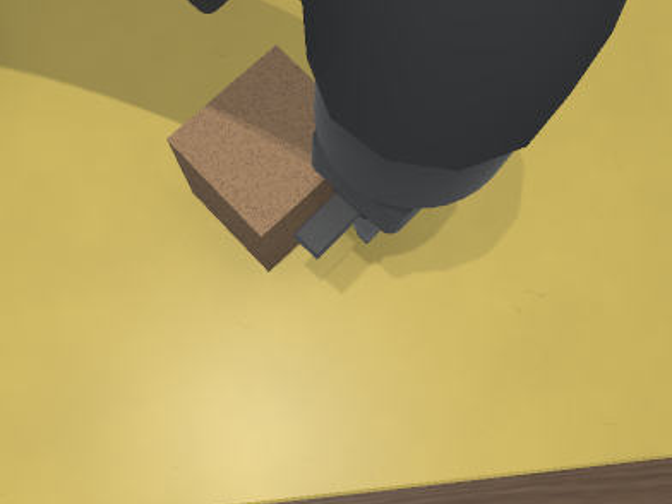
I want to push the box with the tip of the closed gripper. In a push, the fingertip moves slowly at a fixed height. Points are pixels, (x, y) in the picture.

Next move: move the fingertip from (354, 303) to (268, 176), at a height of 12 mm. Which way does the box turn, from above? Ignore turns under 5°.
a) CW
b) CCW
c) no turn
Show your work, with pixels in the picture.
In the picture, it goes mostly up.
The center of mass is at (272, 167). Projected to the push's height, it's at (274, 184).
The push's line passes through the center of mass.
Pushing up, through the center of mass, slides it with almost no turn.
Answer: c
